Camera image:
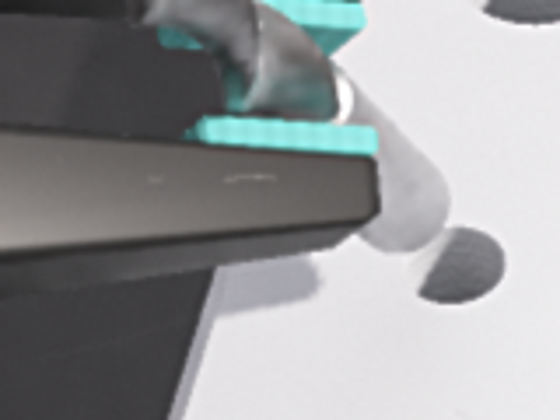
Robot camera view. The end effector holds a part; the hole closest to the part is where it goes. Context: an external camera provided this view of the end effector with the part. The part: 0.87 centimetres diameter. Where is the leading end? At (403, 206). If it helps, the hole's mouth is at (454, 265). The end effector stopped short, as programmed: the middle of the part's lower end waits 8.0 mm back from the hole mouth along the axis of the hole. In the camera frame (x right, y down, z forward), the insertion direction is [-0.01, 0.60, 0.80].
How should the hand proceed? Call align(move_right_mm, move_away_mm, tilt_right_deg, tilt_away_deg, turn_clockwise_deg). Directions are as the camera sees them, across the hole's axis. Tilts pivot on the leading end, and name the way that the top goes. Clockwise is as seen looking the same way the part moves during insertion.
align(3.5, -0.1, 13, 25, 0)
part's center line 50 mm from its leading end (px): (219, 27)
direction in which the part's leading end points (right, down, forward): [0.13, 0.17, 0.98]
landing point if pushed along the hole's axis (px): (412, 269)
